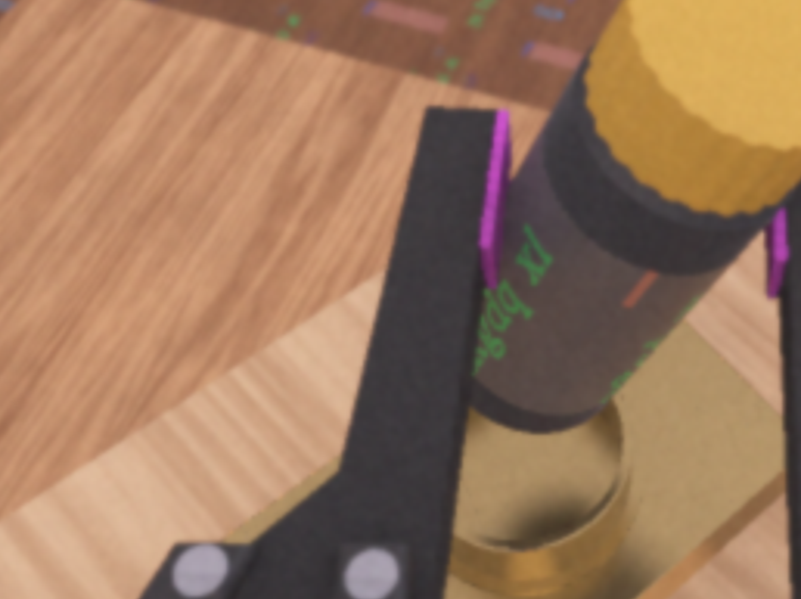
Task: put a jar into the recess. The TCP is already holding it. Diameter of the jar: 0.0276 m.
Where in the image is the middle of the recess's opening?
(522, 440)
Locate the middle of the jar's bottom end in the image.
(526, 348)
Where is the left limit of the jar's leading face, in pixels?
(446, 347)
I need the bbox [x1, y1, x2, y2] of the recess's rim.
[420, 349, 623, 540]
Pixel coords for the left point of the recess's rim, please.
(420, 455)
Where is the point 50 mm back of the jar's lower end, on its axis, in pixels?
(667, 154)
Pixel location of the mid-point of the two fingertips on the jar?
(638, 138)
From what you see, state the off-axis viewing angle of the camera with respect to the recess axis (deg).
24 degrees
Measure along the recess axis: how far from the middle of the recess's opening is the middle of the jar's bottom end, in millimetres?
32.1 mm
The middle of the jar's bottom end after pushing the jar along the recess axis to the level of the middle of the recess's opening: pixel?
(536, 439)
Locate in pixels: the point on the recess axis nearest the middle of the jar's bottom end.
(511, 349)
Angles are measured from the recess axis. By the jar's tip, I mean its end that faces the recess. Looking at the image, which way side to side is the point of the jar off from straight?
Left
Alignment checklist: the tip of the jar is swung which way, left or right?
left
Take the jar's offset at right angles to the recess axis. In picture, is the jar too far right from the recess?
Yes
